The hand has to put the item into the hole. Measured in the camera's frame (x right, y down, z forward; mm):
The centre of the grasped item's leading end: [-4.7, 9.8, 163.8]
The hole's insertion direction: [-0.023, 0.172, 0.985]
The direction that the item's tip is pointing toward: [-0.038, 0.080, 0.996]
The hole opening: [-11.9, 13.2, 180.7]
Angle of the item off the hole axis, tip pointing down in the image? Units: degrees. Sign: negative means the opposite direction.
-5
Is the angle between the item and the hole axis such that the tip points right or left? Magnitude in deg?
1 degree left
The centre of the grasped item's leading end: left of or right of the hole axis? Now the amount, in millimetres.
6.9 mm right
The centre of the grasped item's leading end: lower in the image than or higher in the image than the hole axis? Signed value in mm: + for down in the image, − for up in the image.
-0.5
